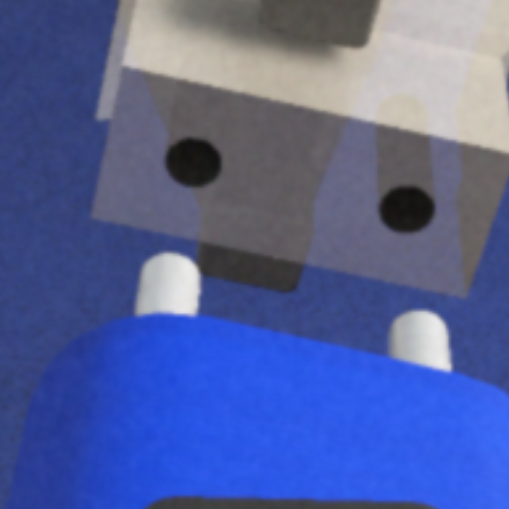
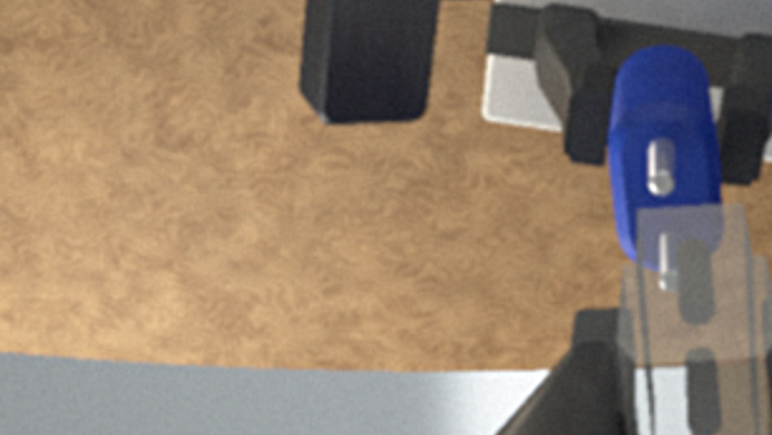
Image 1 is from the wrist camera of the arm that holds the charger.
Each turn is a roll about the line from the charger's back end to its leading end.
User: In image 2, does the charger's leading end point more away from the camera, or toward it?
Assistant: toward
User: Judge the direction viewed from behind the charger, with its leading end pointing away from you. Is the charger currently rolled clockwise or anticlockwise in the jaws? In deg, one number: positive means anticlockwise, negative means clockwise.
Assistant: -14
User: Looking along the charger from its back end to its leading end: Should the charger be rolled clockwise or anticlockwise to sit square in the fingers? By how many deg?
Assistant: 14° anticlockwise
